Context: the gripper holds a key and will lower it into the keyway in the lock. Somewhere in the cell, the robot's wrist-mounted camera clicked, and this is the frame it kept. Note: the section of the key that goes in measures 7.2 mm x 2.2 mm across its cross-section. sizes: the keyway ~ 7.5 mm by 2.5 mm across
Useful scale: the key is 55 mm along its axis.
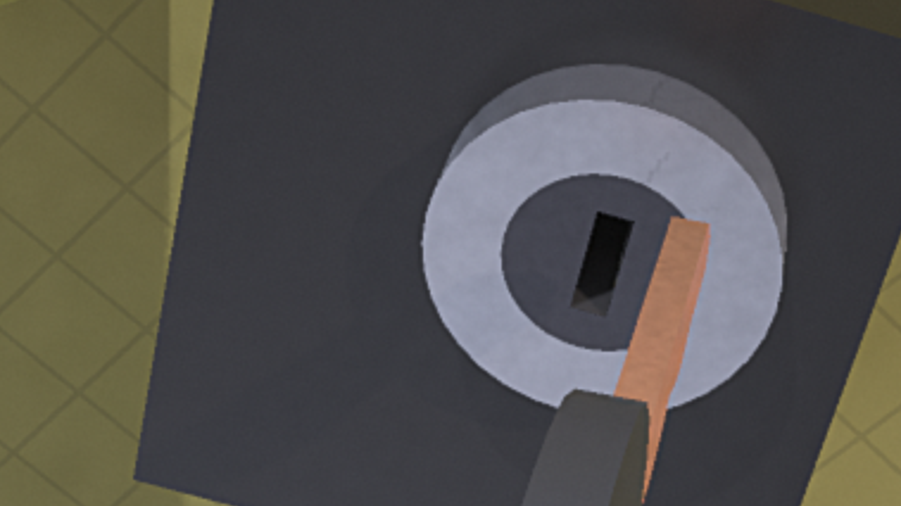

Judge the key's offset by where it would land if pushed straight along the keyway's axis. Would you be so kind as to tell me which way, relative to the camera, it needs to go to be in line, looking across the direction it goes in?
Away from the camera

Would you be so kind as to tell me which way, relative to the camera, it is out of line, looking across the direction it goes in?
Toward the camera

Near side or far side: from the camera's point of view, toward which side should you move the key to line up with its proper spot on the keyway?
Far side

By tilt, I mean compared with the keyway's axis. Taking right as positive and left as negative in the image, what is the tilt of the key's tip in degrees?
3°

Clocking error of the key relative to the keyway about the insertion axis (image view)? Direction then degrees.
CCW 8 deg

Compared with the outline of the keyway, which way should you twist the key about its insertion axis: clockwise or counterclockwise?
Twist it clockwise.

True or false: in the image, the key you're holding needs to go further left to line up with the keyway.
True

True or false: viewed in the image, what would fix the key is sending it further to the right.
False
